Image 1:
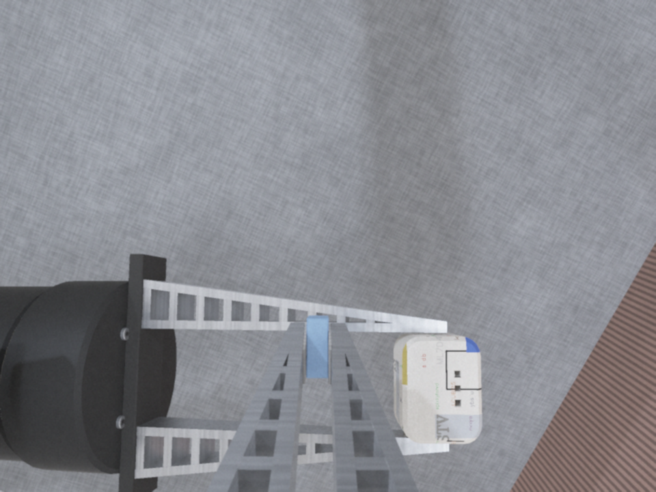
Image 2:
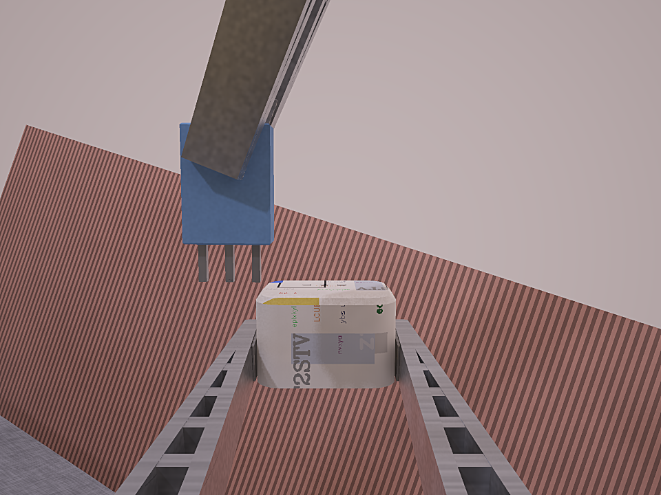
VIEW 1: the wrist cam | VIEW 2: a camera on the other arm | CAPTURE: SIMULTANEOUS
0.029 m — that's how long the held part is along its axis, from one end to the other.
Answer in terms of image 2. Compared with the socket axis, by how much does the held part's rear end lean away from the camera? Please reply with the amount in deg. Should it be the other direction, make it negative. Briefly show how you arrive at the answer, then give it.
If it were straight, the held part would be seen about 80° from end-on
It's seen about 80° from end-on
Its rear end leans 80 - 80 = 0°
So: 0
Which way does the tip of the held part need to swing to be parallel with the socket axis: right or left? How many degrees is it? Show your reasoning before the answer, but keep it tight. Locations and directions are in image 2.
Tip at [230, 281]
10 mm back along its center line: [229, 229]
If it were straight, that would be at [229, 229]
The difference has a component of 0.4 px right
At about 5.34 px/mm, that's 0.4 / 5.34 = 0.1 mm
Its rear end leans asin(0.1 / 10) = 1° that way, so its tip points left
So: Right, 1°
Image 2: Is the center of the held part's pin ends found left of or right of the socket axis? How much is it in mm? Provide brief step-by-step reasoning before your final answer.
Tip at [230, 281], socket at [324, 284]
Gap along the axis ≈ 9.9 mm
Pushed straight in, it lands at [231, 331]
Its miss has a component of 89.7 px left
Scale that way ≈ 4.17 px/mm
Offset = 89.7 / 4.17 = 21.5 mm
So: Left, 21.5 mm
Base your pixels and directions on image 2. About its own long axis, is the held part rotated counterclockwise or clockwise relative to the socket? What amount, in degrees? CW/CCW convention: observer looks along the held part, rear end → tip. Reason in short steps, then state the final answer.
Across its tip, its midline runs from [199, 281] to [260, 281]
Matched to the socket, that would run from [199, 281] to [260, 281]
So it's rolled about 0°
So: 0°
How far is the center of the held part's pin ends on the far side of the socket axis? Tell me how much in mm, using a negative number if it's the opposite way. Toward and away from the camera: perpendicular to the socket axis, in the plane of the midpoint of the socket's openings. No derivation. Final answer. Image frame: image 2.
-47.1
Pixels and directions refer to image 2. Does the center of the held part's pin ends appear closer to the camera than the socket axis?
Yes
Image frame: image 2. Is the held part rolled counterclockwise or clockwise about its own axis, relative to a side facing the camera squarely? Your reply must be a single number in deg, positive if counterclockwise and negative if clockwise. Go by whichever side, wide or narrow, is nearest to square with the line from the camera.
-11
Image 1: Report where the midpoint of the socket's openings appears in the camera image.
[457, 388]
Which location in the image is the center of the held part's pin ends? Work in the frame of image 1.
[318, 339]
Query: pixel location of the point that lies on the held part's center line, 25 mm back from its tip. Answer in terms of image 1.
[317, 346]
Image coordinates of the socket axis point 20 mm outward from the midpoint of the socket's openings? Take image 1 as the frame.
[474, 399]
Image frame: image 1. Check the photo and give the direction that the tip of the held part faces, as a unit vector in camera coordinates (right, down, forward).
[-0.01, 0.10, 1.00]
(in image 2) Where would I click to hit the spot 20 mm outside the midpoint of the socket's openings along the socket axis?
[324, 215]
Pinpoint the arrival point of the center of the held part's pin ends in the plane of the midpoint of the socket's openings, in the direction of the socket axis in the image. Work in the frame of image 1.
[318, 337]
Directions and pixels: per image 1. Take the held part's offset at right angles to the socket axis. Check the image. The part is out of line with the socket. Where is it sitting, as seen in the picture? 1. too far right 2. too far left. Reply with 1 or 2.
2
